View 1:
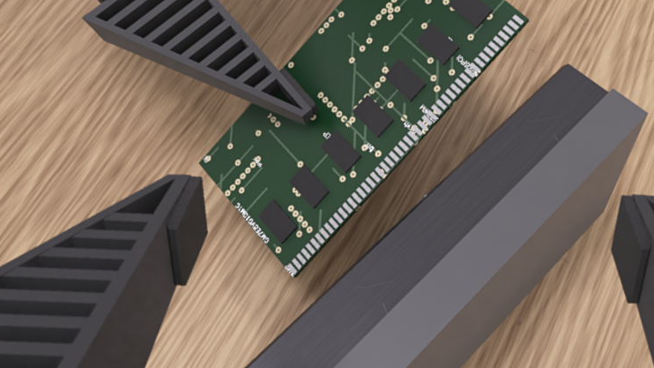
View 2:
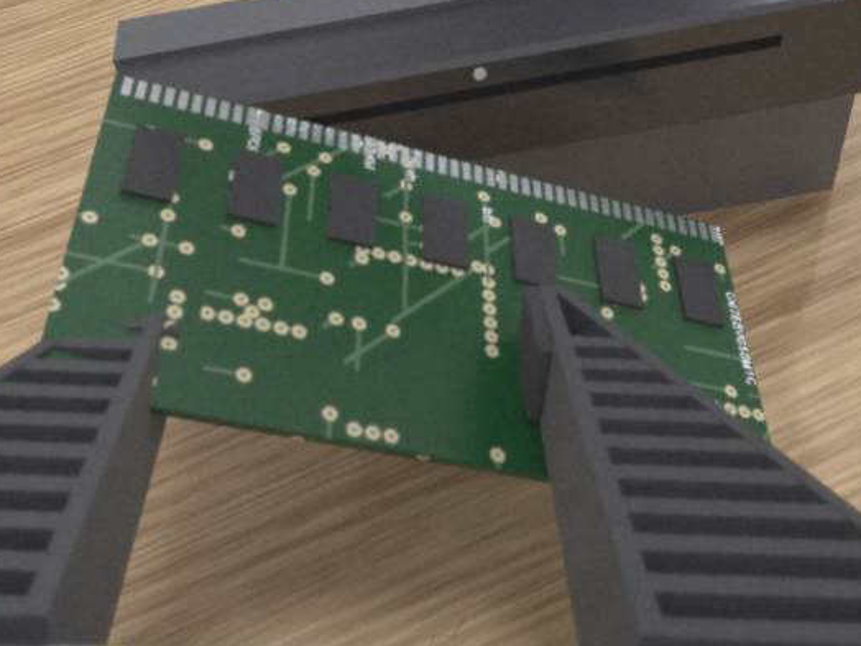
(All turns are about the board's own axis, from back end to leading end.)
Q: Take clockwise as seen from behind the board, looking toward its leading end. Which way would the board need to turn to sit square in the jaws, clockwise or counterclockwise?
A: counterclockwise

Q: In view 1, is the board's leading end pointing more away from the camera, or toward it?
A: toward

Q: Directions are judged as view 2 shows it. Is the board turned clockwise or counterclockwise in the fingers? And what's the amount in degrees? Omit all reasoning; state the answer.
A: clockwise, 16 degrees

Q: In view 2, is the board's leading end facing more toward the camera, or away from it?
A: away
